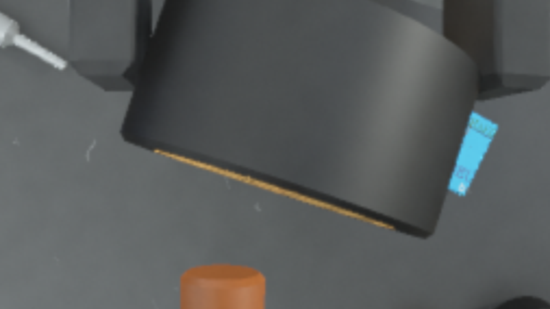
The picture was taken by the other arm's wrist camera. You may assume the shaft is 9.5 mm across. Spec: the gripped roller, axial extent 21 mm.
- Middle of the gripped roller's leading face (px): (274, 189)
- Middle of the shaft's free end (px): (222, 272)
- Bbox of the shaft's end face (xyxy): [186, 264, 258, 280]
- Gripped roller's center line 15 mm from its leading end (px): (311, 76)
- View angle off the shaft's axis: 78°
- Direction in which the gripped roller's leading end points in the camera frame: [-0.31, 0.95, 0.06]
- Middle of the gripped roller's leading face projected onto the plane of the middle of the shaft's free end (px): (273, 253)
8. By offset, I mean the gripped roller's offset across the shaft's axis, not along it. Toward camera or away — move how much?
11.6 mm toward the camera.
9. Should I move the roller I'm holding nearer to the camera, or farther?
I should move it nearer.
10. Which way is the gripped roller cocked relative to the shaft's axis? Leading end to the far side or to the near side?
Near side
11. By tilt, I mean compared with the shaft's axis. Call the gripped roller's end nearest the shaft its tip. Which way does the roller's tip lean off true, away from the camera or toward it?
Toward
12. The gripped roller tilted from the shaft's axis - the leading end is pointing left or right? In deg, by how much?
17° left
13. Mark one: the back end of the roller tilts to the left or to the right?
right
